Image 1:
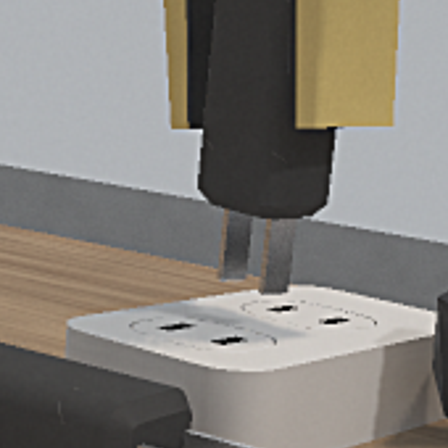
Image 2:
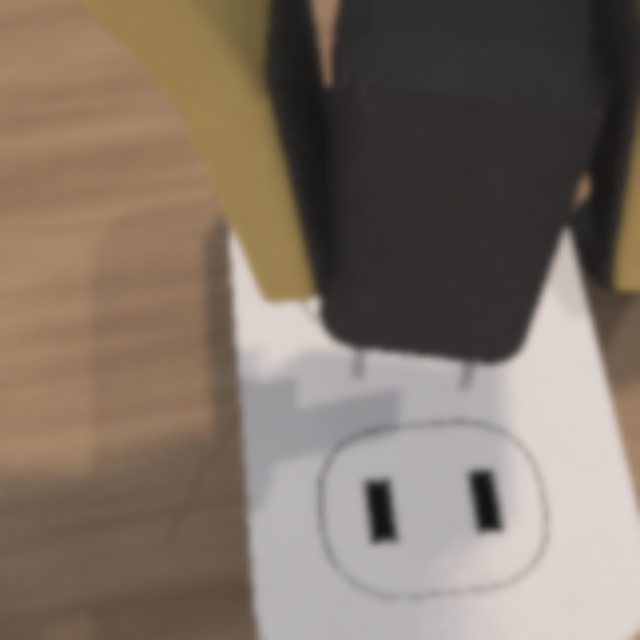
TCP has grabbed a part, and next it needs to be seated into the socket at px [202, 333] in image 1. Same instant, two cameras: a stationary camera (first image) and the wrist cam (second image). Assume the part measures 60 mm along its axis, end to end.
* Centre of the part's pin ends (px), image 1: [251, 287]
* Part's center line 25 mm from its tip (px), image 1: [265, 159]
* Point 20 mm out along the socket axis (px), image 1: [212, 228]
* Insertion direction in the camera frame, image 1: [-0.08, 0.97, 0.21]
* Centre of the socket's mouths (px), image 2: [433, 505]
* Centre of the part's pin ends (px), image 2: [411, 363]
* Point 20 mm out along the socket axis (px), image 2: [451, 432]
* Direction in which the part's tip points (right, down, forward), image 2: [-0.07, 0.52, 0.85]
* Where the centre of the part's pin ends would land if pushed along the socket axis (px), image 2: [407, 391]
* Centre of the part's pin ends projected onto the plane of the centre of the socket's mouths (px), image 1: [248, 323]
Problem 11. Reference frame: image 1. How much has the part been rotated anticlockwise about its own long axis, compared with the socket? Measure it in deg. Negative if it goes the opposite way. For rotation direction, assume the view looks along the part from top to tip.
-13
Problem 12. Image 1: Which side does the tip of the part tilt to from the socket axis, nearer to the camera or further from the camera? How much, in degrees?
Further, 1°
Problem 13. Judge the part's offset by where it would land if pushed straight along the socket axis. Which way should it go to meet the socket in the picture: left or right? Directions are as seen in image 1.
Left
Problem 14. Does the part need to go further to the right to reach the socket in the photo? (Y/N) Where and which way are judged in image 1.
N
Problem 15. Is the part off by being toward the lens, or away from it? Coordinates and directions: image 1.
Away from the lens, 13.0 mm.
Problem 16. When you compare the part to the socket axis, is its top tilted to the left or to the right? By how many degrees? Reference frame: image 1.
Right, 1°
